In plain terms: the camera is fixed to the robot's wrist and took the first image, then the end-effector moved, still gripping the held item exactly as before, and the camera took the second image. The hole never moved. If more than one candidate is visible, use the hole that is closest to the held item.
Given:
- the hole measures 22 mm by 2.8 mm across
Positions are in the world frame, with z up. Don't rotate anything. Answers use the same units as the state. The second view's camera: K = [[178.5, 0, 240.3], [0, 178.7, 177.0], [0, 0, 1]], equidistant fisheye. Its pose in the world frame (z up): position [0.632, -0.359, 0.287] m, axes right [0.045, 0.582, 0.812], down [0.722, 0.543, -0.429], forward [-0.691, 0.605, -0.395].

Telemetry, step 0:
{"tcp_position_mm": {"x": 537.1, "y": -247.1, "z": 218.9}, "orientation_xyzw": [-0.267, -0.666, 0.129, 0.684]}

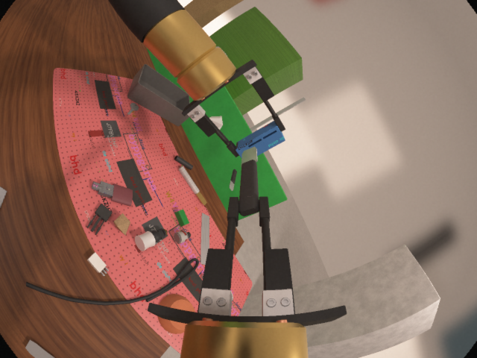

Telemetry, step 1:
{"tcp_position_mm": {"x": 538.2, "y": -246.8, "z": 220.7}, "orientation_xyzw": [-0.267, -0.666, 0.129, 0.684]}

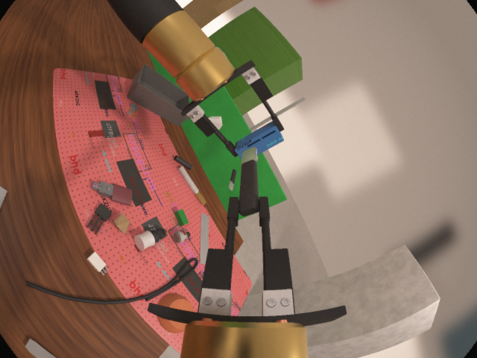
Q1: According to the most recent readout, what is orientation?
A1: [-0.267, -0.666, 0.129, 0.684]
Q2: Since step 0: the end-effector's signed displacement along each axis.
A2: {"x": 1.1, "y": 0.3, "z": 1.8}
